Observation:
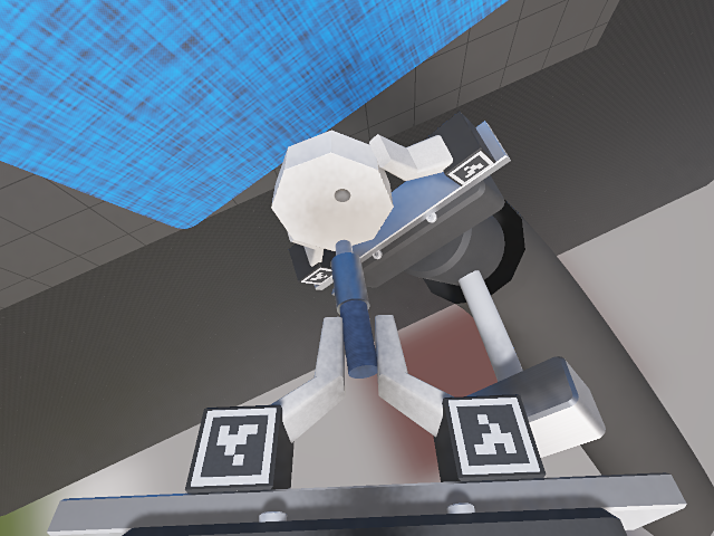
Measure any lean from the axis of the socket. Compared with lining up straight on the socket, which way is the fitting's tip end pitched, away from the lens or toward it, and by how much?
Toward the lens, 5°
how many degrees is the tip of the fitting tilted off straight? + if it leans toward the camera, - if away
+5°
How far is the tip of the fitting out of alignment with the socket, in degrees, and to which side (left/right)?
6 degrees, left
